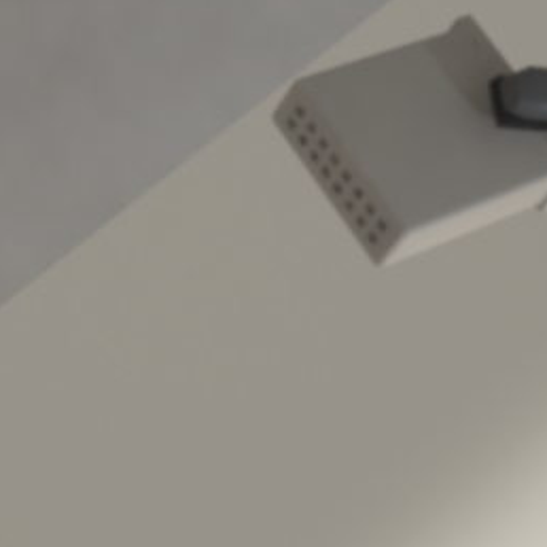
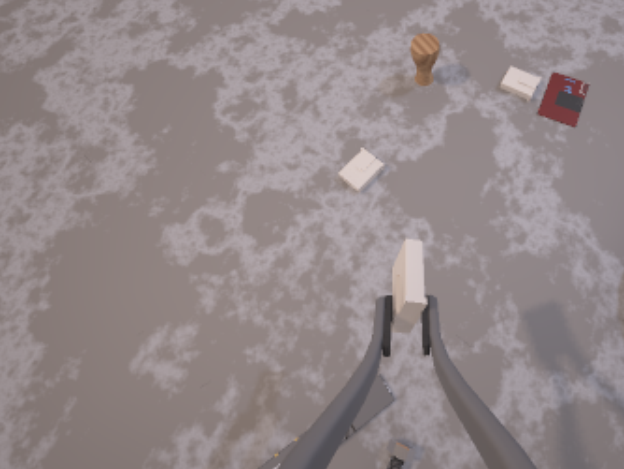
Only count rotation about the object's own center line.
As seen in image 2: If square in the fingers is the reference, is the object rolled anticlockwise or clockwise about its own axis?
Clockwise

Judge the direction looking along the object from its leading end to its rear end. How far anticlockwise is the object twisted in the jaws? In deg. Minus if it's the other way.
16.8

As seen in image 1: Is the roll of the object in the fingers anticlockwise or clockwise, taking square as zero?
Anticlockwise
